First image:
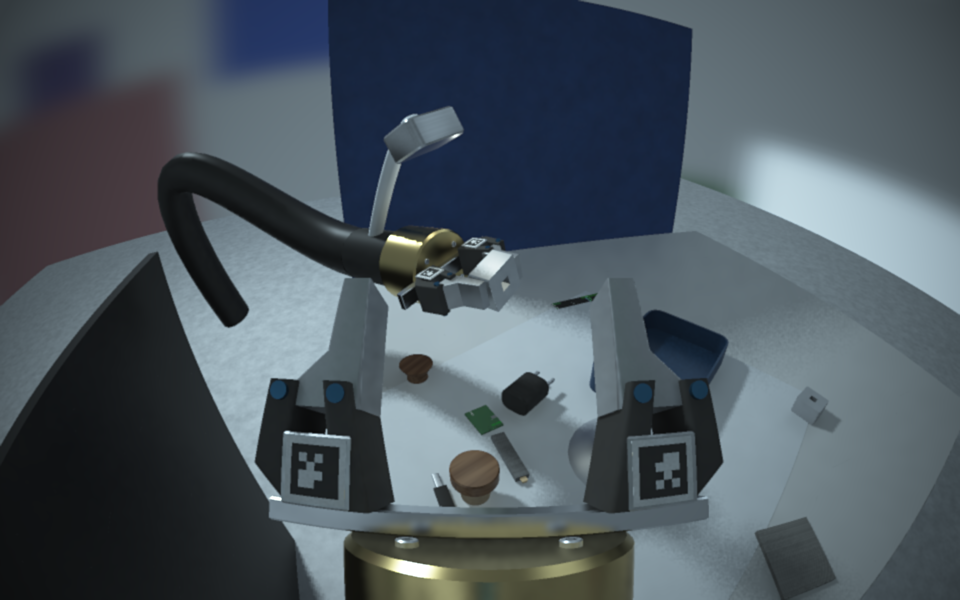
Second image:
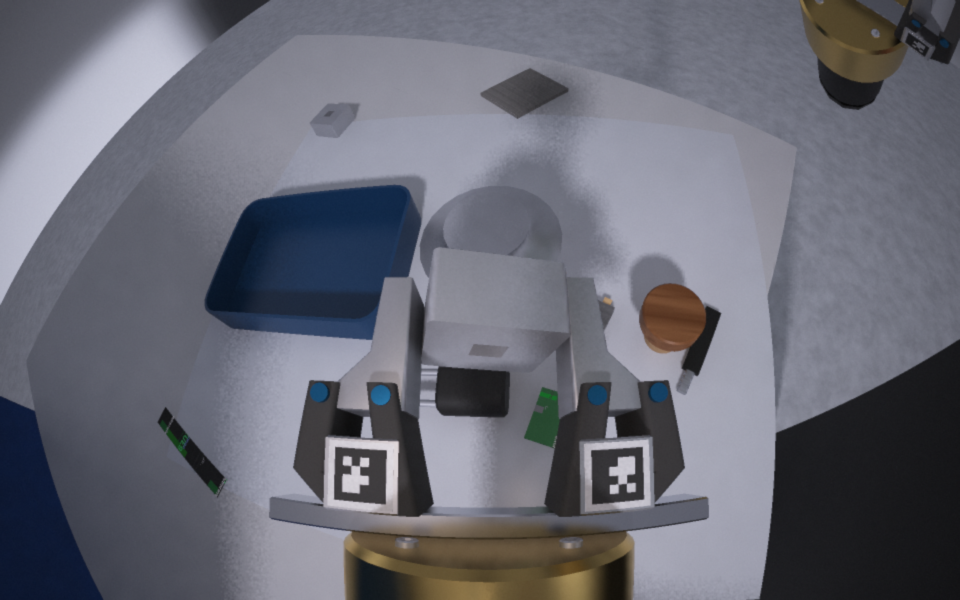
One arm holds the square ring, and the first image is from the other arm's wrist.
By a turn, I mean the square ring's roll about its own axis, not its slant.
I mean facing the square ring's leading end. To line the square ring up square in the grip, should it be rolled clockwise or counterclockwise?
clockwise

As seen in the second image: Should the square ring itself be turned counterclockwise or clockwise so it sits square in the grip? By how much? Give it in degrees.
12° counterclockwise

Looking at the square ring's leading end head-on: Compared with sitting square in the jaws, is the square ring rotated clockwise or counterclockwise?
counterclockwise

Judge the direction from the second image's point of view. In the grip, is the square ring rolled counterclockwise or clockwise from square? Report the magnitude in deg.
12° clockwise
